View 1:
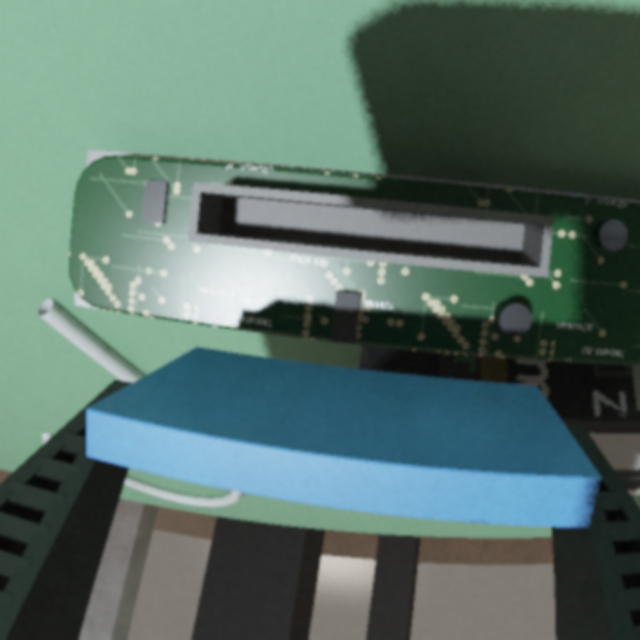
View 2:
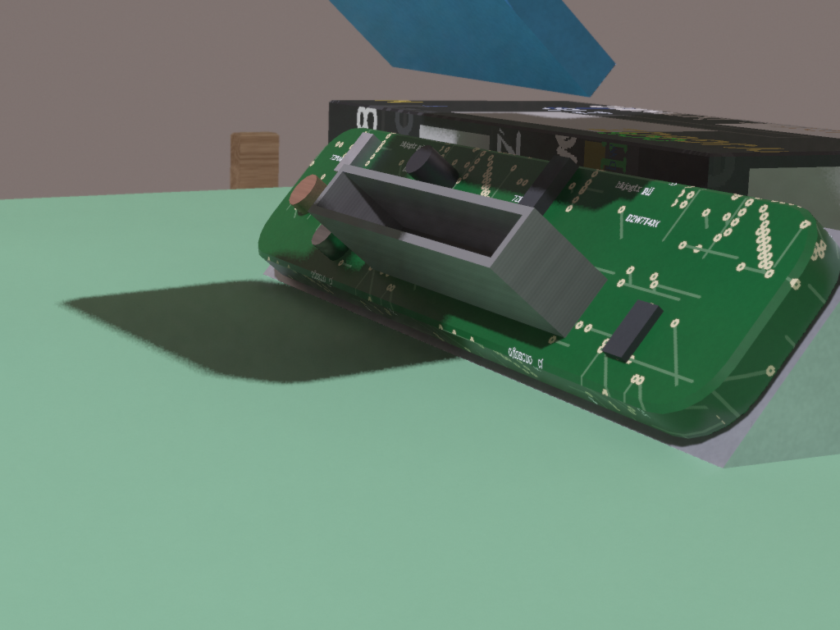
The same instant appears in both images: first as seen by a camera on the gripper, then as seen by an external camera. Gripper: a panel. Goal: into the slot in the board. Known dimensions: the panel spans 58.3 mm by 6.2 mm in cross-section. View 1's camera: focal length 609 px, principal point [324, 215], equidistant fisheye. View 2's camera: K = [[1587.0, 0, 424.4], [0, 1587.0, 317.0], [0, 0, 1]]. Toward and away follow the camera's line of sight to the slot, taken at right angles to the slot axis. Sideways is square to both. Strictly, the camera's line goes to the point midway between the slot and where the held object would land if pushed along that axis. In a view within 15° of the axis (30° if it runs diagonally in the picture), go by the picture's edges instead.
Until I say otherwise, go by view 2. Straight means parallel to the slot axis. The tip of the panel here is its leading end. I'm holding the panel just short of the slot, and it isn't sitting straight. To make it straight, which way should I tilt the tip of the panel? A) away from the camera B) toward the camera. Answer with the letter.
B
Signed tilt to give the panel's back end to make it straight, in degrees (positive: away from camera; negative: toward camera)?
+2°
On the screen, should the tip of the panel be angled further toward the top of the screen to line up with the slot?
Yes
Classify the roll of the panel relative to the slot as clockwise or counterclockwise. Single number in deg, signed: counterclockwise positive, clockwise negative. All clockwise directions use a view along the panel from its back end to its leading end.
0
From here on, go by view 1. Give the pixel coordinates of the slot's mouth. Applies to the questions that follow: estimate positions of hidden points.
[369, 229]
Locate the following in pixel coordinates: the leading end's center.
[362, 387]
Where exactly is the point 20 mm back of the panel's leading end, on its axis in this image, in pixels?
[349, 426]
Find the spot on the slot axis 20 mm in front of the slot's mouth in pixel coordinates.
[365, 230]
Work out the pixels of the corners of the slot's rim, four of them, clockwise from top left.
[200, 191], [544, 224], [540, 267], [196, 234]
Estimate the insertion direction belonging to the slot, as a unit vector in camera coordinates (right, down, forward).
[0.10, 0.02, 0.99]
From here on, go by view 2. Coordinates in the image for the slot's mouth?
[408, 209]
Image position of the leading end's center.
[493, 66]
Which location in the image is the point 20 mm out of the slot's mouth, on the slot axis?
[317, 125]
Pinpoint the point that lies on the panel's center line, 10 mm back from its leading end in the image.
[453, 22]
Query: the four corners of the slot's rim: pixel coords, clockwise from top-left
[342, 171], [522, 214], [490, 257], [316, 205]
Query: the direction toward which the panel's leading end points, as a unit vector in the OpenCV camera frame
[0.63, 0.59, 0.51]
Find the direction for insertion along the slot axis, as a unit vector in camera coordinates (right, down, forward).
[0.66, 0.58, 0.47]
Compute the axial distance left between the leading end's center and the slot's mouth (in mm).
2
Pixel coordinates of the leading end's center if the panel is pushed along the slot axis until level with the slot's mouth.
[504, 76]
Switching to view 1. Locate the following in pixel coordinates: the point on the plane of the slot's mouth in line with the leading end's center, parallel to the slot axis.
[362, 383]
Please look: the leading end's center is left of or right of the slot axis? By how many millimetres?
1 mm left
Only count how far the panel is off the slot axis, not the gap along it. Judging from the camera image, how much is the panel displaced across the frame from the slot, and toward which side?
1 mm toward the left
